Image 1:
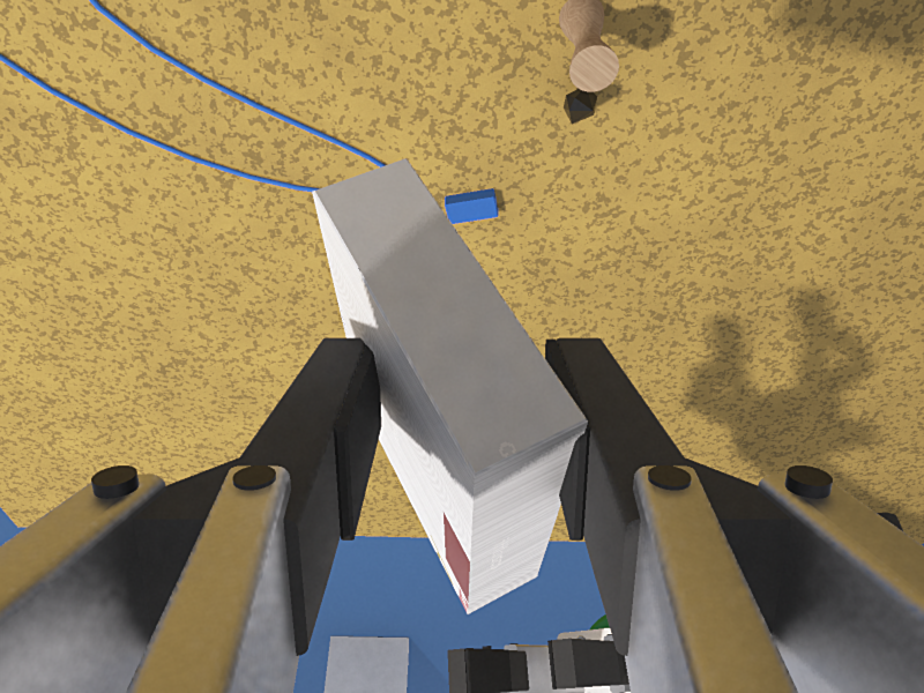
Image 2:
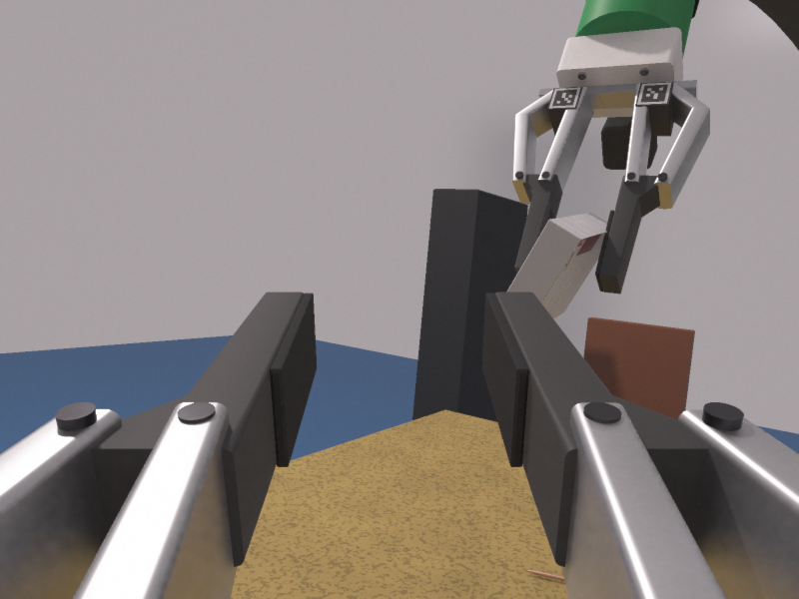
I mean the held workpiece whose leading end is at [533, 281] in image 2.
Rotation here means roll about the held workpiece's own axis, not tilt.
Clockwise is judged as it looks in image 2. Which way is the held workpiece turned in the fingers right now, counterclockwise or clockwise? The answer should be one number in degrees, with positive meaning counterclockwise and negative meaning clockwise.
-28
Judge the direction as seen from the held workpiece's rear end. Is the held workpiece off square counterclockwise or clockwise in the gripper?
Counterclockwise
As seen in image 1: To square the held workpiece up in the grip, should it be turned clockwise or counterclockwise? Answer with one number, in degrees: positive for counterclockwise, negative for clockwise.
-28
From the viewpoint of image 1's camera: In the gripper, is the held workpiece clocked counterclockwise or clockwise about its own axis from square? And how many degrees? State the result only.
Counterclockwise, 28°
